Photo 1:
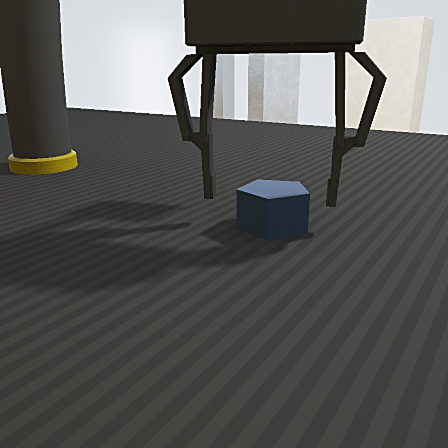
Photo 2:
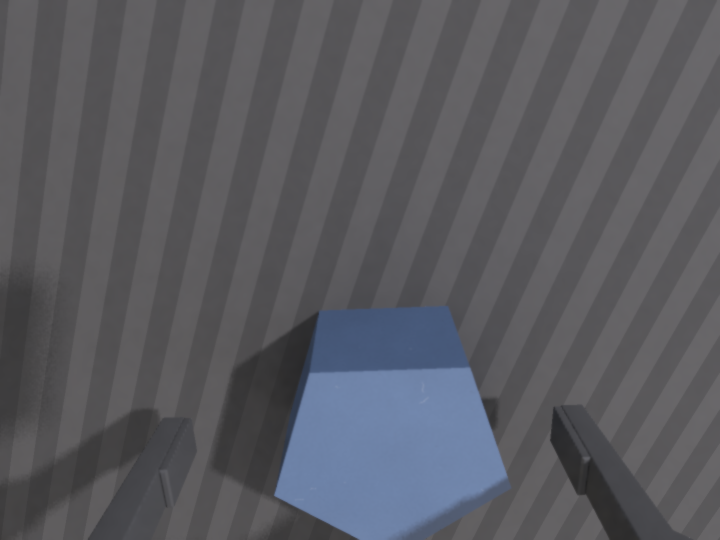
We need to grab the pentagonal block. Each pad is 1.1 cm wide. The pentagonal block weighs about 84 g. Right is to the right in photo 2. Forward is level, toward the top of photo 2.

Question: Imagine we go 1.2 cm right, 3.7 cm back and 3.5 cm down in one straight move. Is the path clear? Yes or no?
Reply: No
